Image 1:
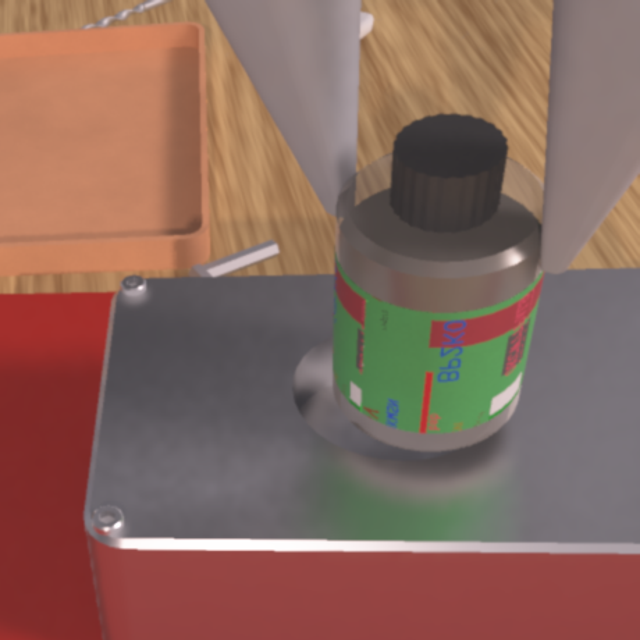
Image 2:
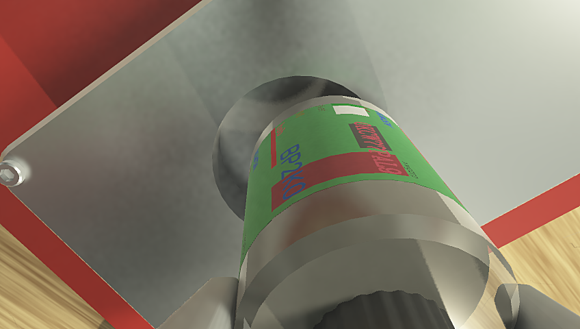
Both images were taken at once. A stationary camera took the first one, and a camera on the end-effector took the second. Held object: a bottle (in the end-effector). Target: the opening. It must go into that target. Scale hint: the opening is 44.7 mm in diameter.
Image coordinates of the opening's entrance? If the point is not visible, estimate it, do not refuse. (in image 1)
(393, 388)
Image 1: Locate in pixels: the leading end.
(423, 388)
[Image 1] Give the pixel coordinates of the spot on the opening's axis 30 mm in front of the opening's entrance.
(406, 282)
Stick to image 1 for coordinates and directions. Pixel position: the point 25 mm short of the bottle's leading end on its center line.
(432, 304)
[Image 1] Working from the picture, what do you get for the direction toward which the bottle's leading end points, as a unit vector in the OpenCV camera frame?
[0.14, 0.66, 0.74]
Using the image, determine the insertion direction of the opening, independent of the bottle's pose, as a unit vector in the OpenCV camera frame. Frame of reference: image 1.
[0.09, 0.71, 0.70]
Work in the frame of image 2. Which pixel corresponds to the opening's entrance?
(299, 163)
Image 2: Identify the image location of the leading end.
(328, 170)
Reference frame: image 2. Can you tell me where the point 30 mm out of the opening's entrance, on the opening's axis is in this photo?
(309, 222)
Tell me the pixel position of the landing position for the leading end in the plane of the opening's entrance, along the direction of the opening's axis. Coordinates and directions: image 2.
(326, 164)
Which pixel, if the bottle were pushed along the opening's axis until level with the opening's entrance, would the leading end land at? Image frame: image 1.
(421, 401)
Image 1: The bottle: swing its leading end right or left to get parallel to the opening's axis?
Left
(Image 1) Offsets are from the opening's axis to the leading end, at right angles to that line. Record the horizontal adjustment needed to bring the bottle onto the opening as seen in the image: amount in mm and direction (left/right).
6.4 mm left
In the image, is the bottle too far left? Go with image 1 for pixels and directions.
No
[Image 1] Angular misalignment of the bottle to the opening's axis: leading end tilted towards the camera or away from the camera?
Away
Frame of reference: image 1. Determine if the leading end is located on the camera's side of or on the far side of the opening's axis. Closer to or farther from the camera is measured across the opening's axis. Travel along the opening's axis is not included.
Camera's side
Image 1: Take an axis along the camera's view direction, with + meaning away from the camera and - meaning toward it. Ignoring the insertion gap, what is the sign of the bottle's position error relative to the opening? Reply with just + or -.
-
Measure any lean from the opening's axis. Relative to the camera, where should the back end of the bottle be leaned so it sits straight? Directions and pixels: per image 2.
Toward the camera
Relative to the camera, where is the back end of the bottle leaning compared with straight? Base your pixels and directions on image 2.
Away from the camera
